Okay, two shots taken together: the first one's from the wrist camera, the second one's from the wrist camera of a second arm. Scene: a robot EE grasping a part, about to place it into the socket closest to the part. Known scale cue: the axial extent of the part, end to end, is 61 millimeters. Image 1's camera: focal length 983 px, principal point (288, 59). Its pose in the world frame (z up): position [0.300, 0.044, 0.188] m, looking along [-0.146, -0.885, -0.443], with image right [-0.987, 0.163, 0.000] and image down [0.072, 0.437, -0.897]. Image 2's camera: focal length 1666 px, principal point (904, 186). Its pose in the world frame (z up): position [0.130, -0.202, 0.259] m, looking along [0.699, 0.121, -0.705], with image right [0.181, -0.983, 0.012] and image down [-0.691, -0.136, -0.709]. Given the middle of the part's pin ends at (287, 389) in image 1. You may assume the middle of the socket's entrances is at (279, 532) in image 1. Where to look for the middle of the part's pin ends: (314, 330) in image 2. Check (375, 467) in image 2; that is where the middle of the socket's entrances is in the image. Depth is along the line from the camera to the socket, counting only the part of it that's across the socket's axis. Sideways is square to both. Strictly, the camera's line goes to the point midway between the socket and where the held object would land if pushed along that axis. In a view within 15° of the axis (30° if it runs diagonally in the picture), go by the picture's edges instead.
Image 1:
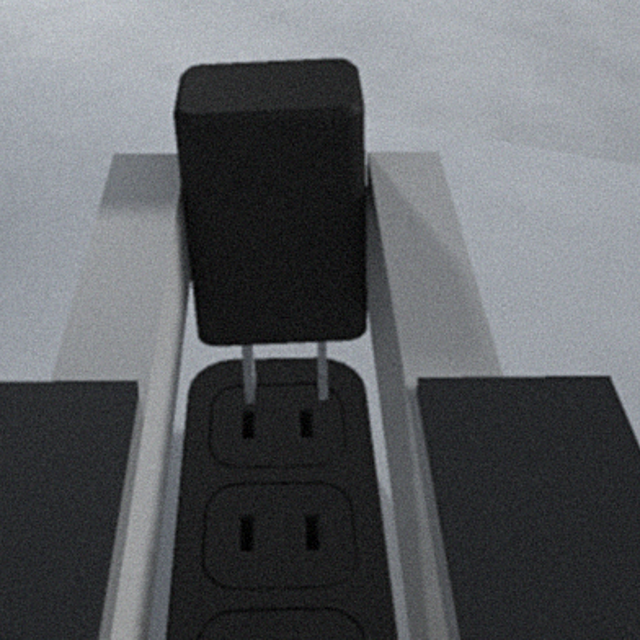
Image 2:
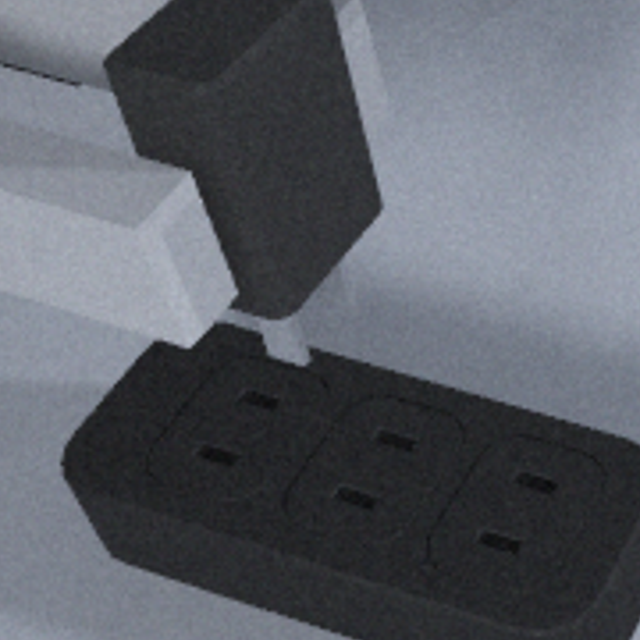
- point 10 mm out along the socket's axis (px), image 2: (362, 432)
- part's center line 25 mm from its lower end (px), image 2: (278, 213)
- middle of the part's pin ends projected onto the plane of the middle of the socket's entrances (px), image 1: (287, 535)
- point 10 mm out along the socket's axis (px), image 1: (278, 496)
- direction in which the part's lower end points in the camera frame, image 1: [0.05, 0.90, 0.44]
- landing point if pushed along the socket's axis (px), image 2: (367, 473)
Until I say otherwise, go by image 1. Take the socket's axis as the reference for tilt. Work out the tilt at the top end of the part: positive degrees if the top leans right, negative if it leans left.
-2.6°
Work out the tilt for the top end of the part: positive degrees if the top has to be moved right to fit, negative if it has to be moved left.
+2.6°
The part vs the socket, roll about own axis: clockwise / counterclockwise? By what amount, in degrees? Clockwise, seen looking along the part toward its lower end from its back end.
0.6° clockwise
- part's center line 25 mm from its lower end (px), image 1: (280, 275)
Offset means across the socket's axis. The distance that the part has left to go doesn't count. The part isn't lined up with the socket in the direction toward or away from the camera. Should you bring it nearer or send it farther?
Farther
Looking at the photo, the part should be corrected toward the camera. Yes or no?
No
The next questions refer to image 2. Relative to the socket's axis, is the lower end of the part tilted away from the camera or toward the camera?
toward
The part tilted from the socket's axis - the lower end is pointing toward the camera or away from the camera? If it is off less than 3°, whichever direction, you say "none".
none
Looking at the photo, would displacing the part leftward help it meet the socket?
No
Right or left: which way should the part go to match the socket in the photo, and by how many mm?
Right, 2 mm
